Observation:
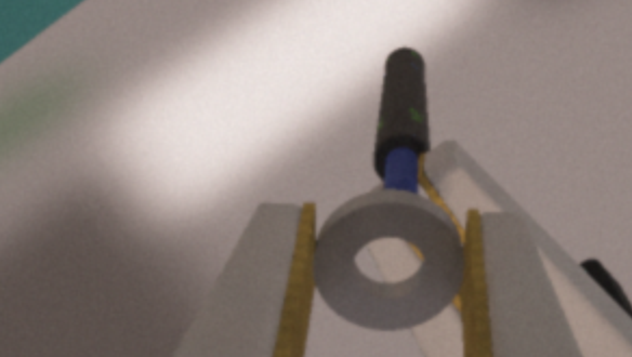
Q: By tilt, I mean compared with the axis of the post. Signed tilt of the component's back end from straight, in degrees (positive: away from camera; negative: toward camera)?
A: +7°
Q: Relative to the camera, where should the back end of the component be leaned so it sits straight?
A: Toward the camera
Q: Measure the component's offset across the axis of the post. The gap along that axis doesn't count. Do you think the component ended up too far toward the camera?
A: Yes
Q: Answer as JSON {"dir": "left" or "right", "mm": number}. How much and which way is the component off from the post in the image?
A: {"dir": "left", "mm": 1.8}
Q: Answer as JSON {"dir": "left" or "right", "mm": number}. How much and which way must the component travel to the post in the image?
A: {"dir": "right", "mm": 1.8}
